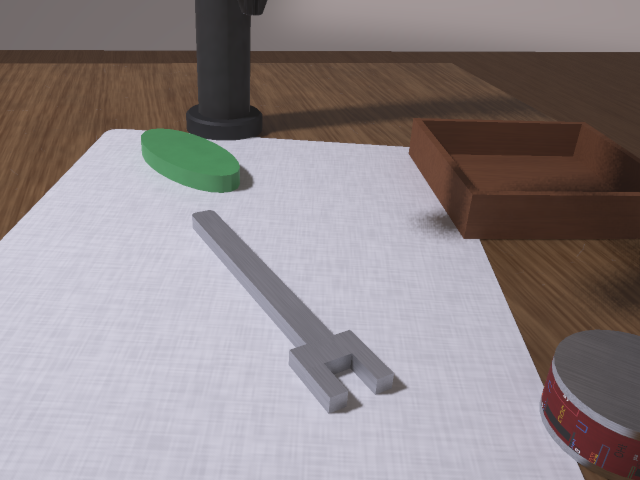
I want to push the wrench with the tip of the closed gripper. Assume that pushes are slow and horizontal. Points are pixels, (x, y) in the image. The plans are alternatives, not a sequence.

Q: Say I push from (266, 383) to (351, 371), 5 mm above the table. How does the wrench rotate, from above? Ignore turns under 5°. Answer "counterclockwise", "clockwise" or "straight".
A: counterclockwise

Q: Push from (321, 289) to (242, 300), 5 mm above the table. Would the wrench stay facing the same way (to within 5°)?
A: Yes.

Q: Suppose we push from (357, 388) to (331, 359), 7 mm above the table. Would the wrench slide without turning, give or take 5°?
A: Yes.

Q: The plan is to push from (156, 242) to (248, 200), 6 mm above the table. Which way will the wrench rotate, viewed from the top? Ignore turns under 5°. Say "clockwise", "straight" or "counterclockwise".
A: clockwise

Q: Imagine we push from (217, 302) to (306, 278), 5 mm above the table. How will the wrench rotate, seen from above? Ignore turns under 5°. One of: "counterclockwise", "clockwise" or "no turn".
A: clockwise

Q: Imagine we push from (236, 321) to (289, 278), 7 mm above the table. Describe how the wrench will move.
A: It slides along with almost no turn.
